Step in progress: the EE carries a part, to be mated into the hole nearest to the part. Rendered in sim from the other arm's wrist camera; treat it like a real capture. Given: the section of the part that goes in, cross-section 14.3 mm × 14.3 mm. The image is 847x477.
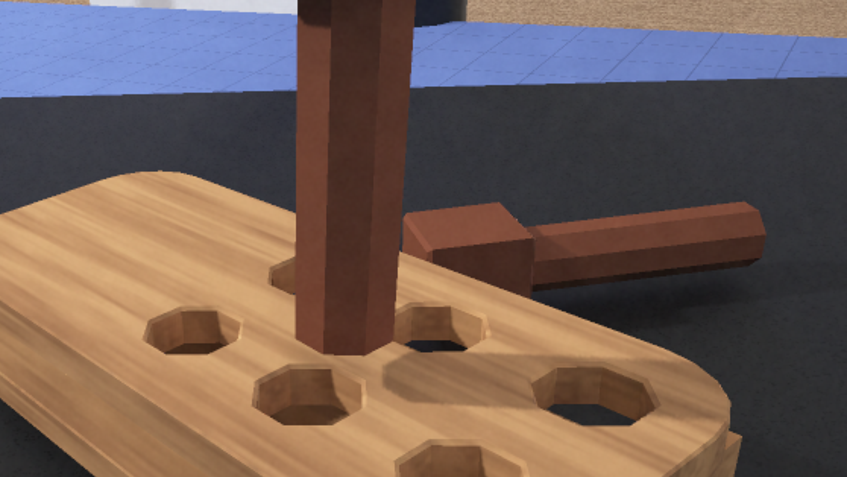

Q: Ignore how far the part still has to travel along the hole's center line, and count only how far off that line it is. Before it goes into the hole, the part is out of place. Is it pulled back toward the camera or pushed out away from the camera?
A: Pushed out

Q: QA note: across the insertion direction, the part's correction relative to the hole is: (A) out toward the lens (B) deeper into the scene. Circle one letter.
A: A

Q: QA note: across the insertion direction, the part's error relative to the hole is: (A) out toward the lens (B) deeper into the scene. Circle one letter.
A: B

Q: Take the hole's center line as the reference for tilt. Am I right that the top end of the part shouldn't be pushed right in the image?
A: Yes

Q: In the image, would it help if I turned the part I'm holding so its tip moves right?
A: Yes

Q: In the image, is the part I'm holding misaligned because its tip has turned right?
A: No

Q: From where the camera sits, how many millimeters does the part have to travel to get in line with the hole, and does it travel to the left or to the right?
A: 5.4 mm, to the left

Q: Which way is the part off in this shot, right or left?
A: It's off to the right.

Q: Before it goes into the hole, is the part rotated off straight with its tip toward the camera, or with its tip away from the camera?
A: It's rotated with its tip away from the camera.
